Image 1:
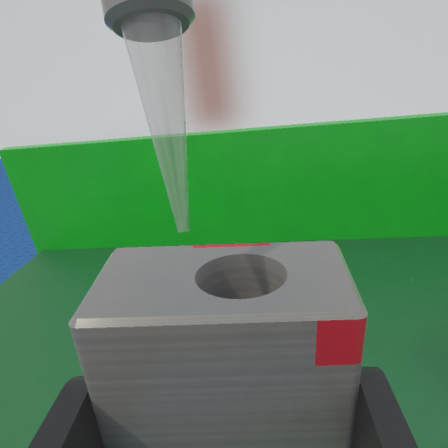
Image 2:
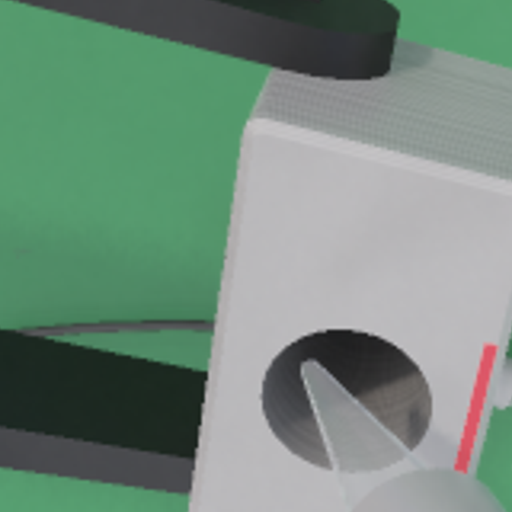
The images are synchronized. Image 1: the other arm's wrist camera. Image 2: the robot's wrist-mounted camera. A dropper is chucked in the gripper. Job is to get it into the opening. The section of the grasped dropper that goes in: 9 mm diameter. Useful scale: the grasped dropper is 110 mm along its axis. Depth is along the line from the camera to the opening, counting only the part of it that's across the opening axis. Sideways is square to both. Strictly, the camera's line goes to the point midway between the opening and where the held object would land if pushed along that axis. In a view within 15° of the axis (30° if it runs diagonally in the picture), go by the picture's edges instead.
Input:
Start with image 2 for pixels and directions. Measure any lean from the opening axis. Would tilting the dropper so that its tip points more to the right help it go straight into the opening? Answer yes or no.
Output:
yes

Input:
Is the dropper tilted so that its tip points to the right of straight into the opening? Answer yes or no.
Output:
no

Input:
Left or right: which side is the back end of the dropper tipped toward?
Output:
Right

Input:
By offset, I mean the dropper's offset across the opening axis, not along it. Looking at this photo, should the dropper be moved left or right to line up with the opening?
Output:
It should be moved right.

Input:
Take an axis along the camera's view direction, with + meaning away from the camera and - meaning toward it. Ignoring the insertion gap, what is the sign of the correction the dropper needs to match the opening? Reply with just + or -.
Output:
+

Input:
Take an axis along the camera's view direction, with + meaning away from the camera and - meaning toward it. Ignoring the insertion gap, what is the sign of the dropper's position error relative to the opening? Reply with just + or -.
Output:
-

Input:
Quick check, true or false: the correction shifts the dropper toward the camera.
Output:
False
